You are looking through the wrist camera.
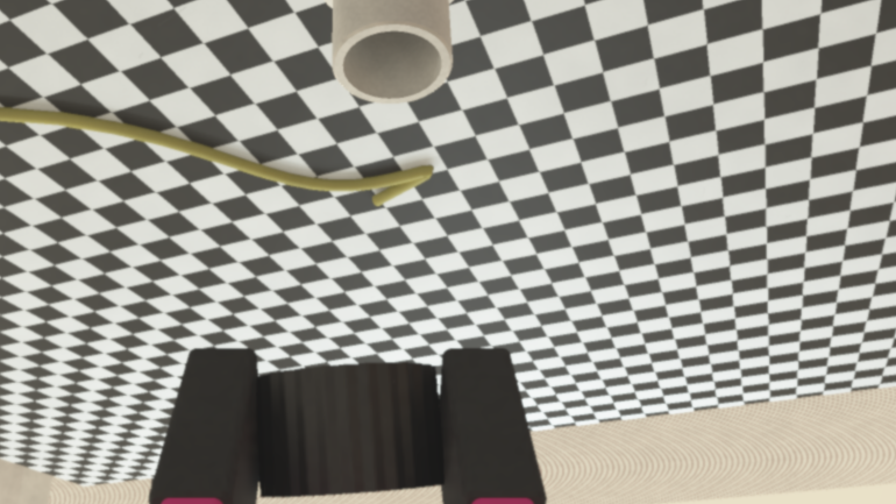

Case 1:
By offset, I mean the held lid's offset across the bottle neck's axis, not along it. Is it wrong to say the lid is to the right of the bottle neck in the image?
Yes
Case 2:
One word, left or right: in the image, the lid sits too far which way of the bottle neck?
left
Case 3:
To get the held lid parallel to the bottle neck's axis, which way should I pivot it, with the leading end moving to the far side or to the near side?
Far side
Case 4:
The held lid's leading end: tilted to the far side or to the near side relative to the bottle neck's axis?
Near side
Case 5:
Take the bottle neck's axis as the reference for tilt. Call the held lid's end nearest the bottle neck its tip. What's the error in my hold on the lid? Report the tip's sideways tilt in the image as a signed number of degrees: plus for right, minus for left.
-4°
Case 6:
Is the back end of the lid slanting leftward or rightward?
It slants rightward.
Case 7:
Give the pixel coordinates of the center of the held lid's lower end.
(345, 373)
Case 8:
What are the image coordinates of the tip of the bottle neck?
(392, 66)
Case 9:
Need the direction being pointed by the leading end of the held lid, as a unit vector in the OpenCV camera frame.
[-0.07, -0.98, 0.20]
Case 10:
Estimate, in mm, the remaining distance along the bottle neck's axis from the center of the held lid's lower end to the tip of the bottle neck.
55.3 mm
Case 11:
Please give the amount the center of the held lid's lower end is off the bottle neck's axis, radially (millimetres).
7.6 mm
